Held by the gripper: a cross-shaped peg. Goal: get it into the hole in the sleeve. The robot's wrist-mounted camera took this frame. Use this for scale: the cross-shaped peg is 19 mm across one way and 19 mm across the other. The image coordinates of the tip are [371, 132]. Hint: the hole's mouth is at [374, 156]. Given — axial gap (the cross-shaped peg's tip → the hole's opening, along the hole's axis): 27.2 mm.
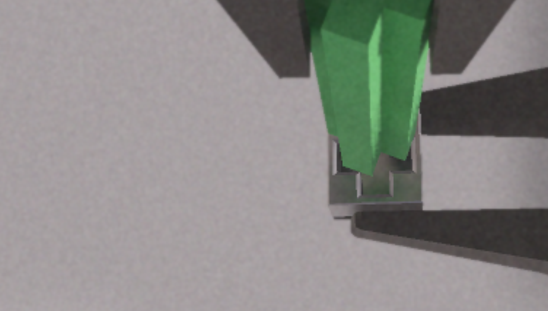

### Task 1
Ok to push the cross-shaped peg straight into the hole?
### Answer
No. Twist the cross-shaped peg 21 degrees counterclockwise, as seen from its rear end. Then slide it straight in.
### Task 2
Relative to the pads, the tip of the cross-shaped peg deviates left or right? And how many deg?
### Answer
0 degrees
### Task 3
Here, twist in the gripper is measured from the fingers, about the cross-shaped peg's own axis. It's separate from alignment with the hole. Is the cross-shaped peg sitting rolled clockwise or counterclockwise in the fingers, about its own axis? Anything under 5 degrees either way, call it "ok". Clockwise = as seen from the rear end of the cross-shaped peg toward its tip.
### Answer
clockwise
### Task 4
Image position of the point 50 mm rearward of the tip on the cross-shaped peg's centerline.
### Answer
[370, 71]
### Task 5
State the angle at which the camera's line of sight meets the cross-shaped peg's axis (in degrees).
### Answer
13 degrees
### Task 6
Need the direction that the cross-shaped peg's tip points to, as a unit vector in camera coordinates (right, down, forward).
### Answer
[0.00, 0.32, 0.95]
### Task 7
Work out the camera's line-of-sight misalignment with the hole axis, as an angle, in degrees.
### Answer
11 degrees
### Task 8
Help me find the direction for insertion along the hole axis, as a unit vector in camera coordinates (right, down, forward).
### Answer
[0.02, 0.31, 0.95]
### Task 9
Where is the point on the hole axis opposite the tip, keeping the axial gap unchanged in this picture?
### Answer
[371, 133]
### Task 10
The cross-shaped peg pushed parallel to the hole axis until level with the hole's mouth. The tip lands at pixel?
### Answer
[374, 155]
